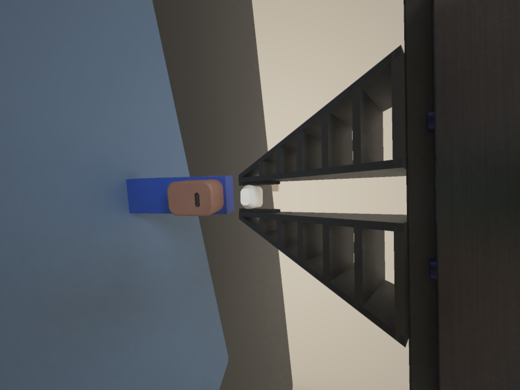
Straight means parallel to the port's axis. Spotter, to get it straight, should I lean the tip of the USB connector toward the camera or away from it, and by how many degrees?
Toward the camera, 3°
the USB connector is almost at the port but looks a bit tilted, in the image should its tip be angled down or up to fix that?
its tip should be angled up.
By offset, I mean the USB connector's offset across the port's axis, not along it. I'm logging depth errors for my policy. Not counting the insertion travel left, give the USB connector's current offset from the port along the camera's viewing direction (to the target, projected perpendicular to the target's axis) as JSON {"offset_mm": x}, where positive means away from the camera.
{"offset_mm": -39.6}
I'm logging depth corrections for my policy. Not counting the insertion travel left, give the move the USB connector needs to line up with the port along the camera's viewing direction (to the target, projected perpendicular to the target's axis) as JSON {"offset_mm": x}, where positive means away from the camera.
{"offset_mm": 39.6}
